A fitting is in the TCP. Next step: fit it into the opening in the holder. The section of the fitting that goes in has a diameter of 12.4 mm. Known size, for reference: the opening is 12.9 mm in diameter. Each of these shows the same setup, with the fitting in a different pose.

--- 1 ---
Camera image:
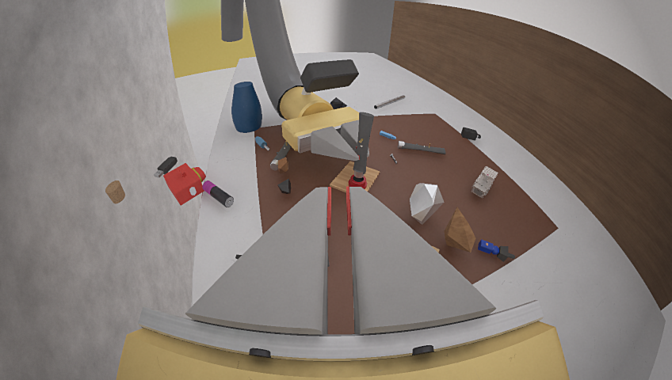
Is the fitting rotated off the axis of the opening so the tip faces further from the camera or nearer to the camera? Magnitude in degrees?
0°
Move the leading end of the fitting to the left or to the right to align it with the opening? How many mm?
0.0 mm
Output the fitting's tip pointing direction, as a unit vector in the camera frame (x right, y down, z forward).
[-0.06, 0.77, 0.64]

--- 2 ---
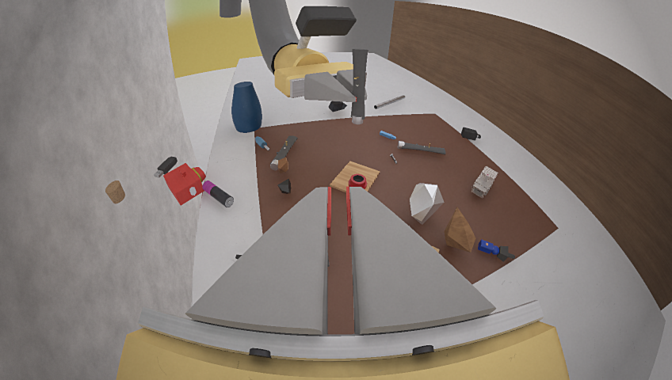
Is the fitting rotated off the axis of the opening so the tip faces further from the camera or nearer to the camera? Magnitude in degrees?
Nearer, 2°
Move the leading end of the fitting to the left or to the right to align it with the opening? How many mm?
Right, 8.5 mm
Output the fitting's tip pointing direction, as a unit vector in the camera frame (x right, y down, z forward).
[0.00, 0.79, 0.61]

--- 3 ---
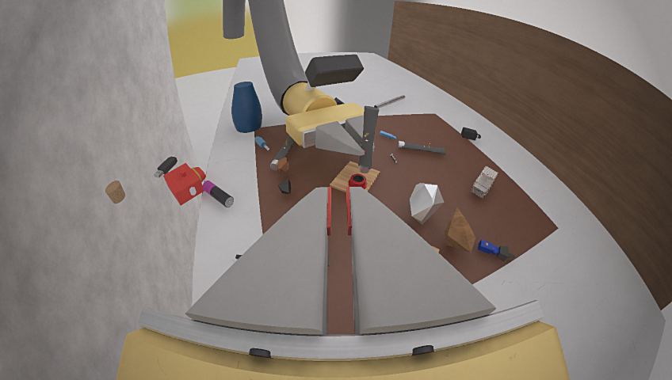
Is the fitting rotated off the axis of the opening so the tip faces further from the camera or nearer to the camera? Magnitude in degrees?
Nearer, 1°
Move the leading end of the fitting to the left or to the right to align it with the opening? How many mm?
Left, 5.7 mm
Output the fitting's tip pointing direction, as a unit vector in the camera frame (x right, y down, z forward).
[-0.04, 0.78, 0.63]

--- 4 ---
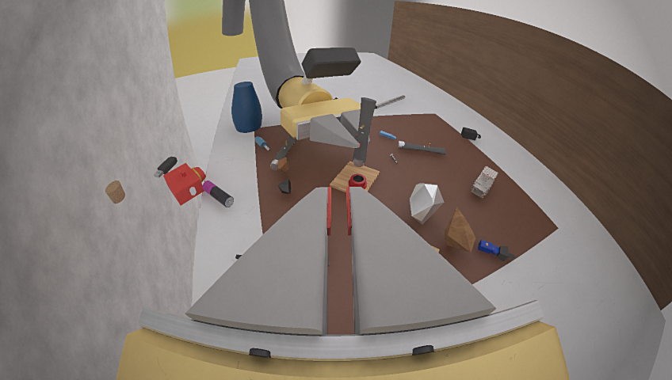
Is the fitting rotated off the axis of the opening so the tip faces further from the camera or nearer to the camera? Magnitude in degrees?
Nearer, 1°
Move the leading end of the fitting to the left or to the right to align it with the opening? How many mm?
Right, 2.2 mm
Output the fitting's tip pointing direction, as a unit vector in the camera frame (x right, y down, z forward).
[-0.09, 0.78, 0.62]

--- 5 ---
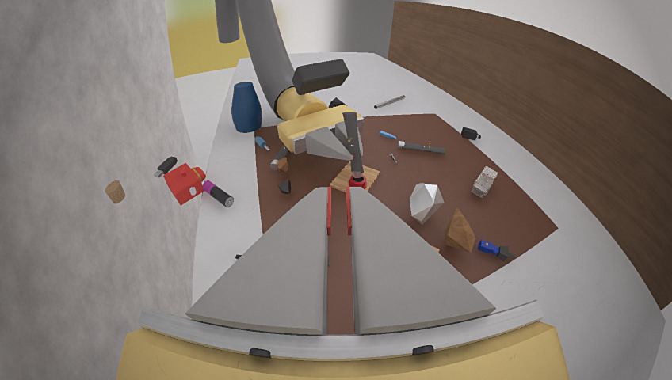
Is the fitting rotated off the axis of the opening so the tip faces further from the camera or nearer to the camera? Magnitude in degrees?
Nearer, 4°
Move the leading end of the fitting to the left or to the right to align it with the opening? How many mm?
Right, 1.0 mm
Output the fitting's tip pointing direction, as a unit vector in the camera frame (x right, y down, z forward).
[0.15, 0.81, 0.56]

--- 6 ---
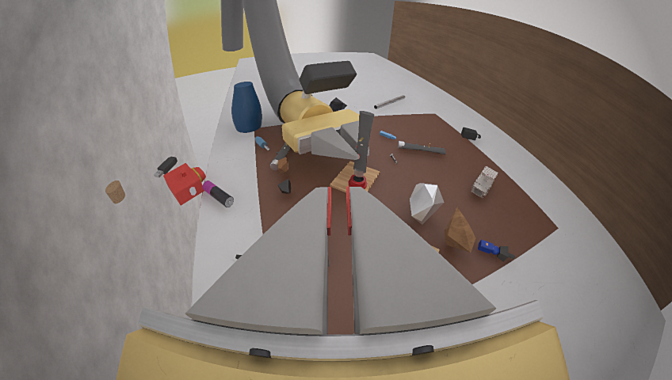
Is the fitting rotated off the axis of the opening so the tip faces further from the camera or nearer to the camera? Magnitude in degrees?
0°
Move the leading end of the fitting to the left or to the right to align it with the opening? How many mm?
Left, 0.1 mm
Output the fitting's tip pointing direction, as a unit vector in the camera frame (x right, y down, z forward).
[-0.06, 0.76, 0.64]

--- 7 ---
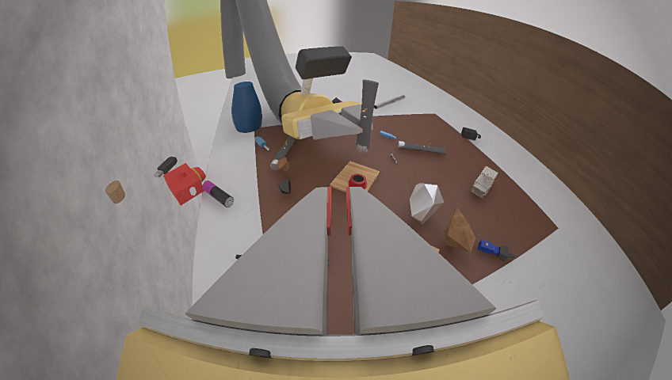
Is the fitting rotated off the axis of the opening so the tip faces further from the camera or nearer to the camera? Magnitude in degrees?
0°
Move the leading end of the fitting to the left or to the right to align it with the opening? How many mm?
0.0 mm
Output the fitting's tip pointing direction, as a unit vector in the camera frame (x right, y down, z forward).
[-0.06, 0.77, 0.64]

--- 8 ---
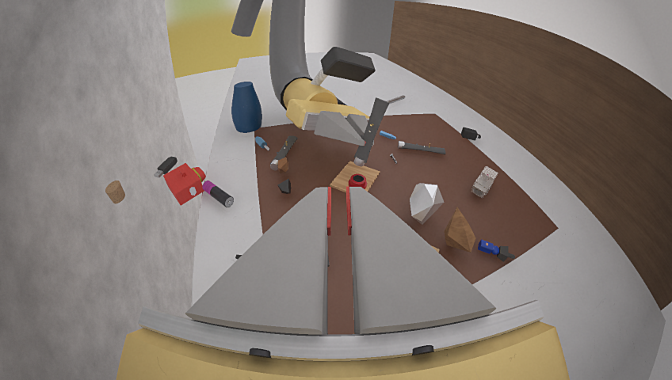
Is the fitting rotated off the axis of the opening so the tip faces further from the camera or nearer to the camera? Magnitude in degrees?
Nearer, 11°
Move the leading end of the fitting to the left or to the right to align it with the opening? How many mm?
Right, 2.0 mm
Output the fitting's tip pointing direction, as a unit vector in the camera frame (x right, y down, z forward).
[-0.29, 0.83, 0.48]
